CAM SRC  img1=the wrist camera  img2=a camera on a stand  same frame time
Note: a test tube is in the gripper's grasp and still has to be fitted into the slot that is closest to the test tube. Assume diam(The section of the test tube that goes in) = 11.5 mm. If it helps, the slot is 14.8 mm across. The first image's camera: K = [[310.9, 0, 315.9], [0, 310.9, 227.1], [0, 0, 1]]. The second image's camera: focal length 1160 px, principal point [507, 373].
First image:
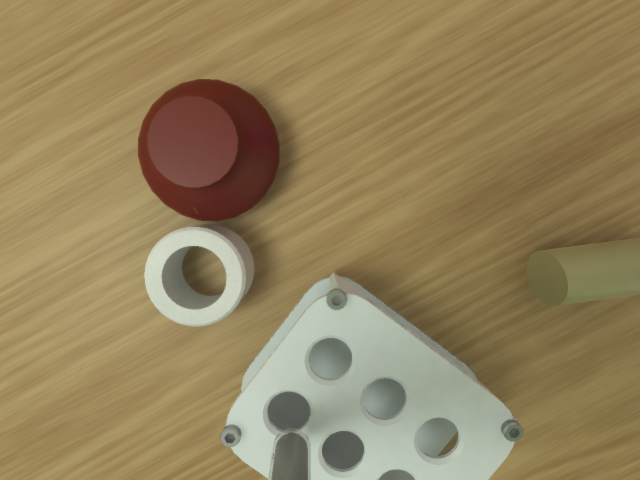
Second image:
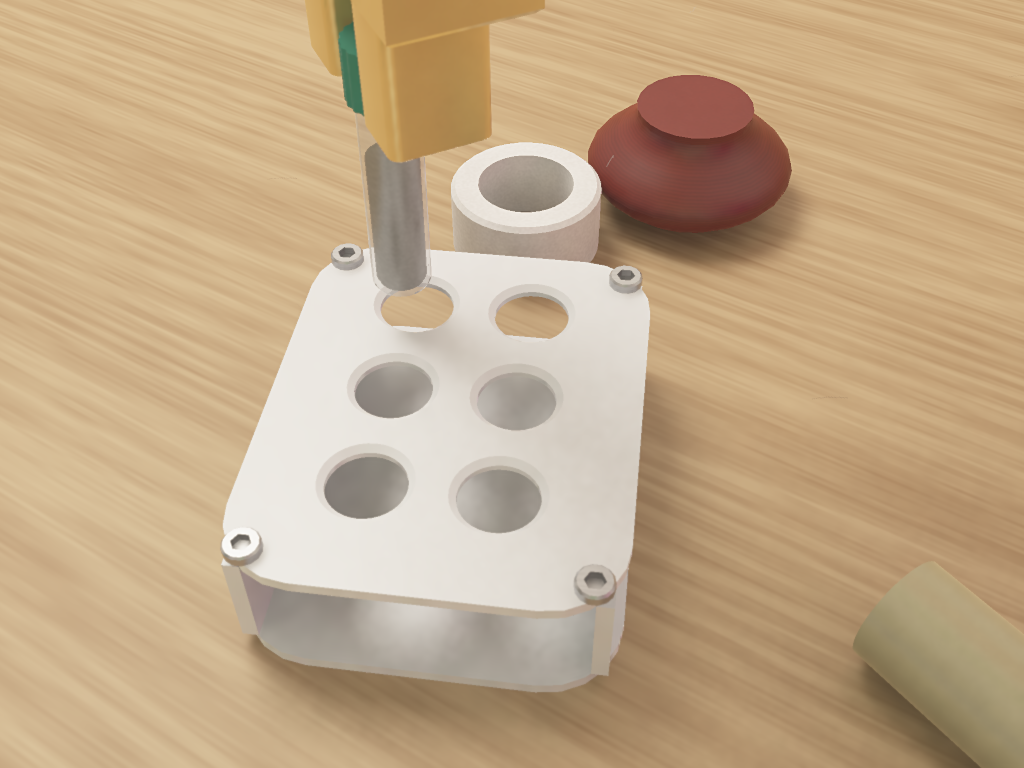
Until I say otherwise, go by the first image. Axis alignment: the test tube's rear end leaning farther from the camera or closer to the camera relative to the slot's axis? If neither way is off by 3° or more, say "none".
none

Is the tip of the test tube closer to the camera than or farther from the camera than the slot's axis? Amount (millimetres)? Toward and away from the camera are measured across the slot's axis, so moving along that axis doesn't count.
Farther, 3.1 mm

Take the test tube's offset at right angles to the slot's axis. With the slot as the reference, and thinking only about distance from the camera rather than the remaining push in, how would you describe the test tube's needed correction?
Closer to the camera

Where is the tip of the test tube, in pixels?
[291, 444]

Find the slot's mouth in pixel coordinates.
[288, 414]

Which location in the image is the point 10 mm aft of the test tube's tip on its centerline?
[290, 471]

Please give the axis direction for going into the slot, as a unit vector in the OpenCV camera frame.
[-0.01, -0.07, 1.00]

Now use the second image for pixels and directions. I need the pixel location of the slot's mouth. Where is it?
[416, 302]

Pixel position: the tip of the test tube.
[402, 278]

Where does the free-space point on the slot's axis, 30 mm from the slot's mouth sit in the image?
[406, 180]

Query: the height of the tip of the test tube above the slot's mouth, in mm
9.0 mm

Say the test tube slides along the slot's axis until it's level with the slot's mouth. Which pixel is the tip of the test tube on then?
[405, 313]

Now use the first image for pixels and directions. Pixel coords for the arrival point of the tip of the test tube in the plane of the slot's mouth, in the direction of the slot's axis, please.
[293, 424]

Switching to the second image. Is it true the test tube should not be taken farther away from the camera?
No

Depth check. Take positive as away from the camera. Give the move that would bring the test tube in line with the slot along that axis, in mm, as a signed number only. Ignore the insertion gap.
+2.8
